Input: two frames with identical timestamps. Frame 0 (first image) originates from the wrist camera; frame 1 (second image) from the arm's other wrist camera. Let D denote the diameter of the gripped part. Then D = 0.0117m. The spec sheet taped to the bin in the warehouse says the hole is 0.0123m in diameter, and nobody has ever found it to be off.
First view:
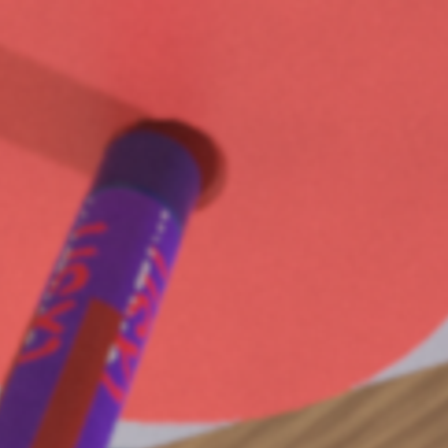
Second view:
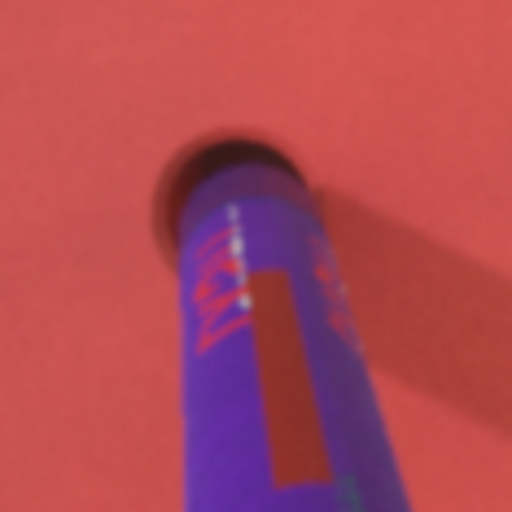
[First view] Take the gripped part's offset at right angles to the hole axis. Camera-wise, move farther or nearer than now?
Farther
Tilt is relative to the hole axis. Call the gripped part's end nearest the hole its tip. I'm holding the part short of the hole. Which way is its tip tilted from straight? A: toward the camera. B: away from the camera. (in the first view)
B
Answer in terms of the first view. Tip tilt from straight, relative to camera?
5° away from the camera.
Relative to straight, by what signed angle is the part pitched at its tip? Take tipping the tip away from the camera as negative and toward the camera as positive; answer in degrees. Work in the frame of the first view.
-5°
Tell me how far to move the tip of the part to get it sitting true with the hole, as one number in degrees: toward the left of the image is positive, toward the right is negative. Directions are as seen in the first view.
8°
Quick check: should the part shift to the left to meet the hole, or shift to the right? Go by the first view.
It should shift to the right.
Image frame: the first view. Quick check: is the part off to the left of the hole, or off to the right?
It's off to the left.
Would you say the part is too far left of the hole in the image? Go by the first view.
Yes
